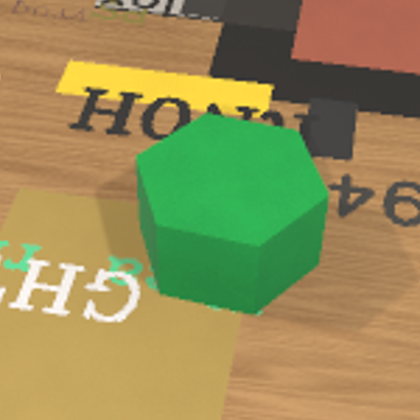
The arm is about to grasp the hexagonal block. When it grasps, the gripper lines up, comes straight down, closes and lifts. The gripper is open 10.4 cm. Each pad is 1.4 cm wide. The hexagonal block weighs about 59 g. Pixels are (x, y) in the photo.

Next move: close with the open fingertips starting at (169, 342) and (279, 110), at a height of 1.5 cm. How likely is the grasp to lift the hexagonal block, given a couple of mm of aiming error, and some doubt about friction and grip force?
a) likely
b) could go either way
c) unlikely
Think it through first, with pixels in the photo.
Way in: clear.
The fingers overlap it by 1.5 cm from their tips.
Width at the pads: 5.0 cm
Once gripped, the pads press on it head-on.
Weight: about 59 g
Center of mass: (229, 211), 0.1 cm horizontally from the middle of where it's gripped
The pads can hold that.
Answer: a
